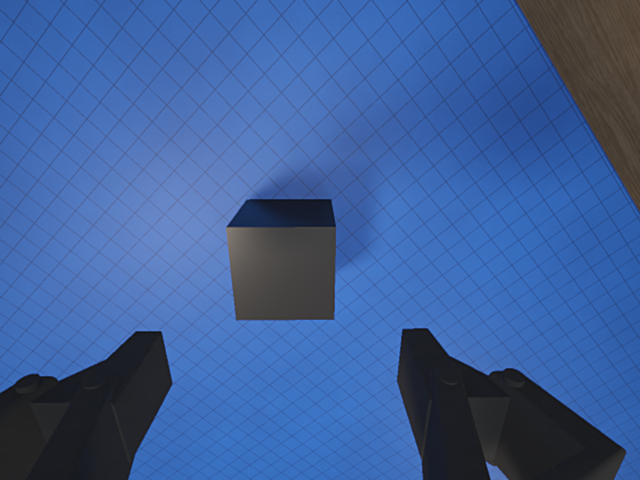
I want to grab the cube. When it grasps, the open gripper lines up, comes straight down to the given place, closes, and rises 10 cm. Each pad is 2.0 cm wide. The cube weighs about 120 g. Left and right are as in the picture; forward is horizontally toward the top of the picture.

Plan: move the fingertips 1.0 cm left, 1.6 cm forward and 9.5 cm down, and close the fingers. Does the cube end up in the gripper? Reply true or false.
true

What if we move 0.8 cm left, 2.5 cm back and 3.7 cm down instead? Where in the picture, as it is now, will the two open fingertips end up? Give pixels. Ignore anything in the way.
(194, 345) and (357, 343)

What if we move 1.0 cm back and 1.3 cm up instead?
(154, 420) and (406, 416)

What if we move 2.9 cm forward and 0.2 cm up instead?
(147, 277) and (409, 274)

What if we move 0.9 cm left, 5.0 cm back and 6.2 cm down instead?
(214, 353) and (347, 352)

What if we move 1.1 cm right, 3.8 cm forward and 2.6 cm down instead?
(214, 213) and (424, 212)

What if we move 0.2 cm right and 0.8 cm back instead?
(178, 378) and (403, 376)
